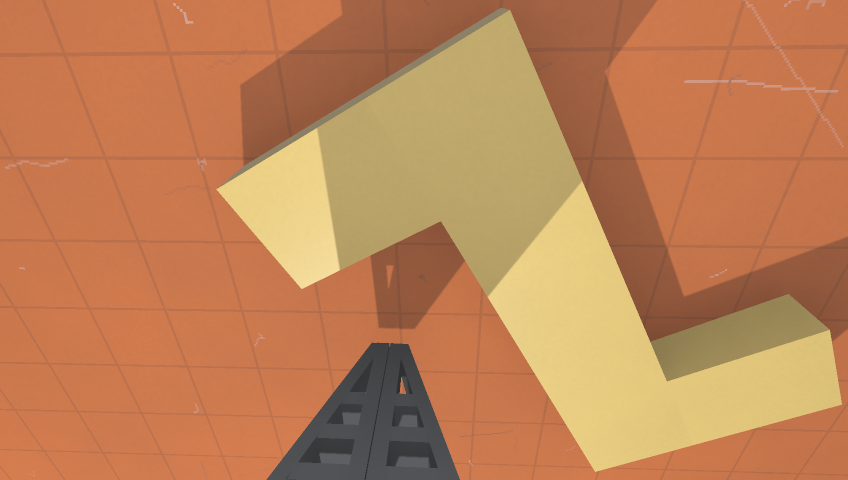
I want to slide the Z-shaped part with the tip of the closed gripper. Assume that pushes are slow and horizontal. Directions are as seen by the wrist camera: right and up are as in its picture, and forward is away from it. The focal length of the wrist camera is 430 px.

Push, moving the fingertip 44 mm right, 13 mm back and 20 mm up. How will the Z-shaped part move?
It slides along with almost no turn.

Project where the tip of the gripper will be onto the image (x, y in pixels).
(612, 266)

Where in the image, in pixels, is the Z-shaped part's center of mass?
(558, 291)

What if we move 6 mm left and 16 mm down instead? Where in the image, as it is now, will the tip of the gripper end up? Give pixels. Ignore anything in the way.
(365, 419)
